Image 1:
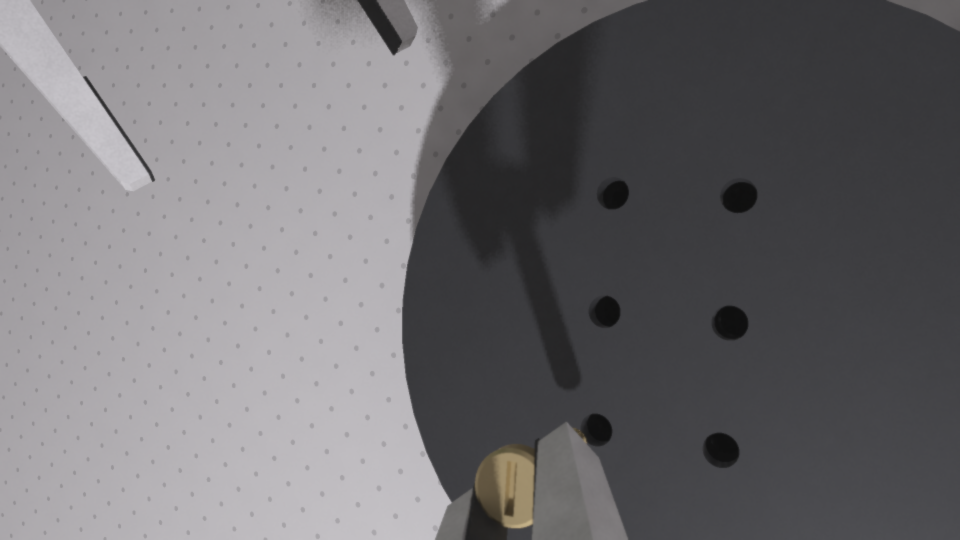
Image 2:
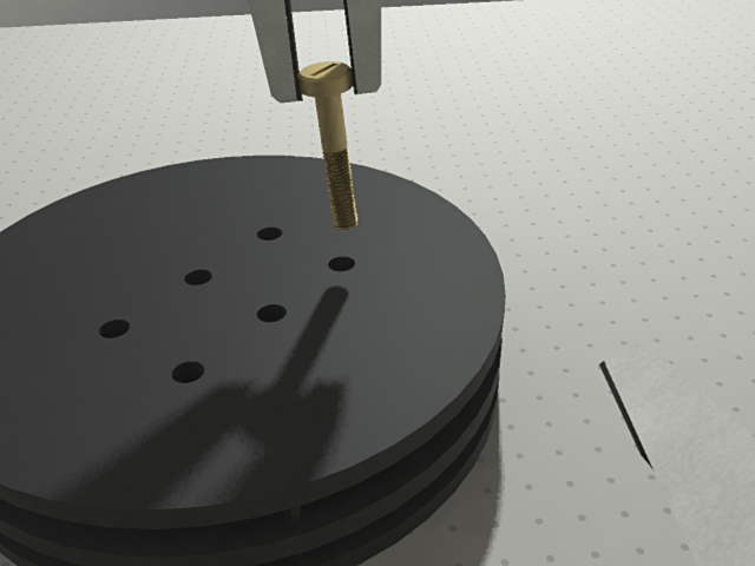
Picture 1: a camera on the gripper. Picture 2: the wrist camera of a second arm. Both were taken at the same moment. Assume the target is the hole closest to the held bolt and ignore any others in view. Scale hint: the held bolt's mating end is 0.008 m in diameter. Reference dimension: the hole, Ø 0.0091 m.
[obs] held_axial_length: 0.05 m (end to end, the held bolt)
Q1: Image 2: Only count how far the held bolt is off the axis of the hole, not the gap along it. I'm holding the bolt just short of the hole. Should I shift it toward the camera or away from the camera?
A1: I should shift it away from the camera.

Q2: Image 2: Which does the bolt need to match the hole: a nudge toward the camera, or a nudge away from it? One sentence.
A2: It needs a nudge away from the camera.

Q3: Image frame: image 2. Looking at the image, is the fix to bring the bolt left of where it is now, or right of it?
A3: The fix is to bring it left.

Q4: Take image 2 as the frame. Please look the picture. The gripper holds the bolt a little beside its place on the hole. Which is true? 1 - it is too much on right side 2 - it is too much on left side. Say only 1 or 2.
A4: 1

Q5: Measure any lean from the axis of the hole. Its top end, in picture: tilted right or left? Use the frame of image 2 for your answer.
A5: left

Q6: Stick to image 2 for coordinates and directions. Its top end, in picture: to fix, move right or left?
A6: right
